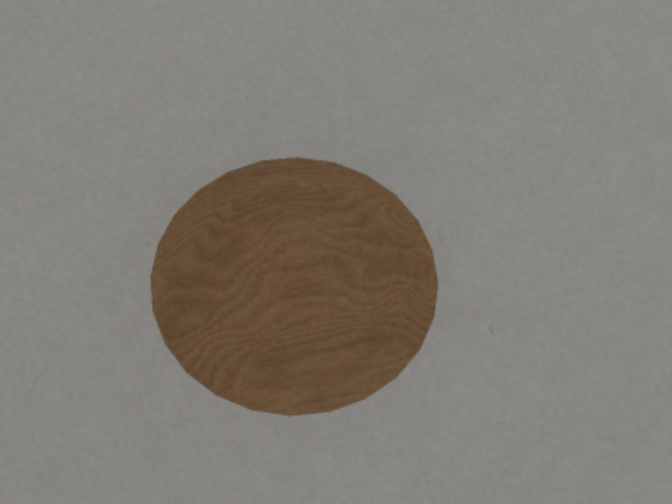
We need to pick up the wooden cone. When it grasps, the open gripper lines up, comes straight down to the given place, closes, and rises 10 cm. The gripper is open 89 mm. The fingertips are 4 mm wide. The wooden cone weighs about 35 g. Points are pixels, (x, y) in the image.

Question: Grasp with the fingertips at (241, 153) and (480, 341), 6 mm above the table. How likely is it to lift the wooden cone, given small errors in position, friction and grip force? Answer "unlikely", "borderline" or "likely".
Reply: unlikely
